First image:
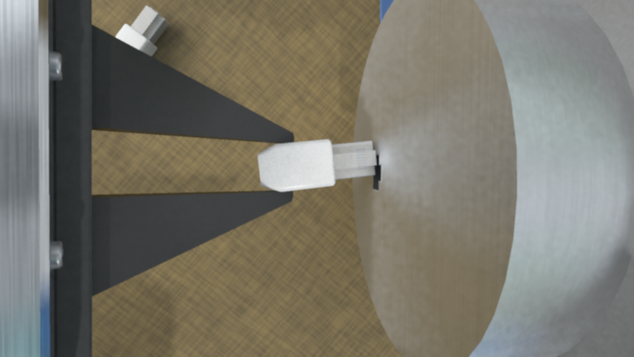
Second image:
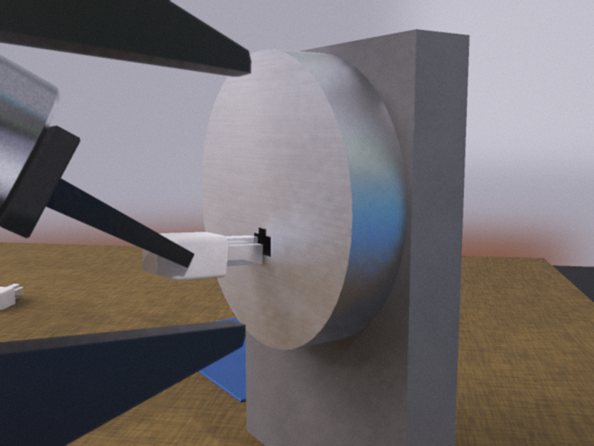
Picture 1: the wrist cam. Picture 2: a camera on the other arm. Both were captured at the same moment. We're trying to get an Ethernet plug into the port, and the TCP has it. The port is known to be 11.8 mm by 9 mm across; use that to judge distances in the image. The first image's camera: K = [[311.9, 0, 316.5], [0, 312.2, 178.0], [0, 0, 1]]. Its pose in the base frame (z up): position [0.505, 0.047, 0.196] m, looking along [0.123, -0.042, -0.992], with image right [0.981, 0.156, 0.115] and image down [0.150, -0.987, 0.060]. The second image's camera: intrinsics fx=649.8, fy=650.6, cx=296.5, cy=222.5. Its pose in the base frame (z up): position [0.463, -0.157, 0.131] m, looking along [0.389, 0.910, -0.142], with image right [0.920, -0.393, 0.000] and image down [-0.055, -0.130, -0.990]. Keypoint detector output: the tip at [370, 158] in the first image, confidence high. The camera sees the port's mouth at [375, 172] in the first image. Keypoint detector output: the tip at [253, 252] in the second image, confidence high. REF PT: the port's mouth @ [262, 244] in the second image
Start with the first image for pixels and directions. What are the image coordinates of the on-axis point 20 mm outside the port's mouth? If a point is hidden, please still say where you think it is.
[317, 172]
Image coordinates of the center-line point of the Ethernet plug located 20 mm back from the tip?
[314, 164]
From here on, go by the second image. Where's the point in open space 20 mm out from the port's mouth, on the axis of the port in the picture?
[208, 250]
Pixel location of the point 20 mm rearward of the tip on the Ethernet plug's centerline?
[202, 254]
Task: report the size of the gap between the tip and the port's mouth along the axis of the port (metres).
0.0009
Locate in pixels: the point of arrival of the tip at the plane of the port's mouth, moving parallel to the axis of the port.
[255, 251]
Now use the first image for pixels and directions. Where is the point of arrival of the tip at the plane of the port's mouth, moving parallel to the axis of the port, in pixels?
[373, 158]
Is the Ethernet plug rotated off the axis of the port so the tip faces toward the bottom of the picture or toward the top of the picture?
up
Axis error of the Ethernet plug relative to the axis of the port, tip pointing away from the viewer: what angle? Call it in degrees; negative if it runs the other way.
4
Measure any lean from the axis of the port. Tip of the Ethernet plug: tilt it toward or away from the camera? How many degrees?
Toward, 4°
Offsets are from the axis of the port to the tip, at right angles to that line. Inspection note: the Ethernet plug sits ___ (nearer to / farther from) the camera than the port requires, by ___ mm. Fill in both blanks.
Farther from, 3.2 mm
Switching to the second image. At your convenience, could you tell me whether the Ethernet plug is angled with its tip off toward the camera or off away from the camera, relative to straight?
Away
